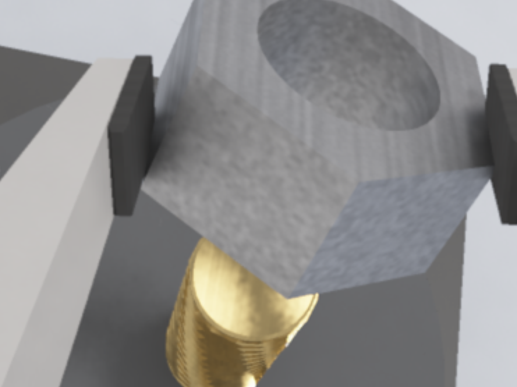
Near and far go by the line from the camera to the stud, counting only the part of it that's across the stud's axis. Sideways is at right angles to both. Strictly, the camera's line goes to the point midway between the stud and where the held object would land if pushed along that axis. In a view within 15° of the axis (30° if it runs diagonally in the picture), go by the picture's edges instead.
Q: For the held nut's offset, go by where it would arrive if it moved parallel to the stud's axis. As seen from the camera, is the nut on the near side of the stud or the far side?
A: near
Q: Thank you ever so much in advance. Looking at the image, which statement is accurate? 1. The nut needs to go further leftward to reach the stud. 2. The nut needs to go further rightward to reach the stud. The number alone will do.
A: 2
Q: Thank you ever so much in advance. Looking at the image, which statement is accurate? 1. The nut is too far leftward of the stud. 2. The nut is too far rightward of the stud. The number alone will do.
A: 1
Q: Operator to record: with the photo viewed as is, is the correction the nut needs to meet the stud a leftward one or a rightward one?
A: Rightward
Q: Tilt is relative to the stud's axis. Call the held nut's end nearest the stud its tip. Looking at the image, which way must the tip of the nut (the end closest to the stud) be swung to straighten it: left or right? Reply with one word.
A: right
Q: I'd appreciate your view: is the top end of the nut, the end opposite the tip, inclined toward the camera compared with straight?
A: No
